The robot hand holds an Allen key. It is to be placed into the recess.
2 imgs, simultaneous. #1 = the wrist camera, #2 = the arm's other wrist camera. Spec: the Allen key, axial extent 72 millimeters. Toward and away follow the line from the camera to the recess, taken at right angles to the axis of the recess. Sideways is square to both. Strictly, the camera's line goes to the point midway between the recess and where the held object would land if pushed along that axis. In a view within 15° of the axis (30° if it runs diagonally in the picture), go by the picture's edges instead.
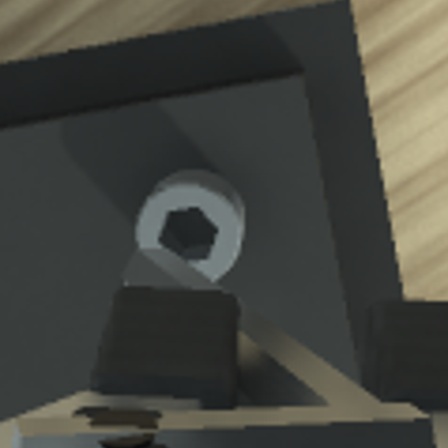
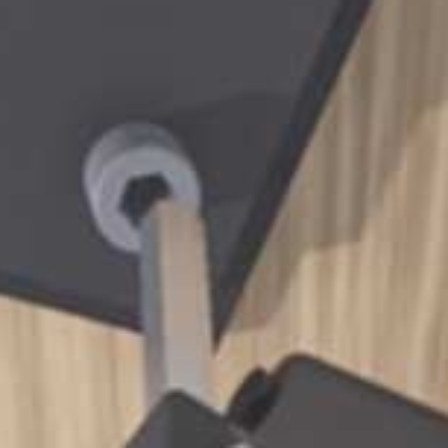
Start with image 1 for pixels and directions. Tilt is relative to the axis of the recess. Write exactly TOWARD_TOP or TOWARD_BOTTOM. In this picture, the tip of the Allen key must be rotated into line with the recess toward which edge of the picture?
TOWARD_TOP

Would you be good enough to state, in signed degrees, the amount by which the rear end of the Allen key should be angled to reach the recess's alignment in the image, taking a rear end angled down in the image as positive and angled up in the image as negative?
+3.8°

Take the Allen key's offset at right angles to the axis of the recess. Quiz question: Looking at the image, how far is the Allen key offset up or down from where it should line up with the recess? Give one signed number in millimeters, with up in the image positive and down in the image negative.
-1.4 mm

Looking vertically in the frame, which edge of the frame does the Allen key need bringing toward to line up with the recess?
The top edge

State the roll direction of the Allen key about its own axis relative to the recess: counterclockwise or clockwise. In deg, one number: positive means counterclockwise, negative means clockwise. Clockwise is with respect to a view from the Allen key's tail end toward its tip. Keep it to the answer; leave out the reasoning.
-13.3

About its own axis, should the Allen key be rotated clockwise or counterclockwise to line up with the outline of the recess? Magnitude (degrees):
counterclockwise, 13.3°

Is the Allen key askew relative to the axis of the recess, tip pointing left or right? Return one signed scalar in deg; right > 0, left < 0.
-19.7

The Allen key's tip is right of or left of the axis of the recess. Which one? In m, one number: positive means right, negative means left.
-0.0030

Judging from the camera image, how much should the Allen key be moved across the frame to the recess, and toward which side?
3.0 mm toward the right
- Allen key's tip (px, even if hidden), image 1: (150, 274)
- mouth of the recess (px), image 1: (187, 235)
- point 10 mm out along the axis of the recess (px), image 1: (180, 253)
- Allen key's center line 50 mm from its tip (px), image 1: (281, 386)
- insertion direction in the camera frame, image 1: [0.10, -0.12, 0.99]
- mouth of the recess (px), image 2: (147, 201)
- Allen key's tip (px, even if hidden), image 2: (171, 220)
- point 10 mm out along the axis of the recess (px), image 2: (160, 231)
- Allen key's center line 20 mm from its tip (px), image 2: (177, 344)
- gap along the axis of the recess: 0.0151 m
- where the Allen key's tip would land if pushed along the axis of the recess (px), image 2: (151, 176)
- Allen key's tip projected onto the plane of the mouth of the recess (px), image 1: (165, 245)
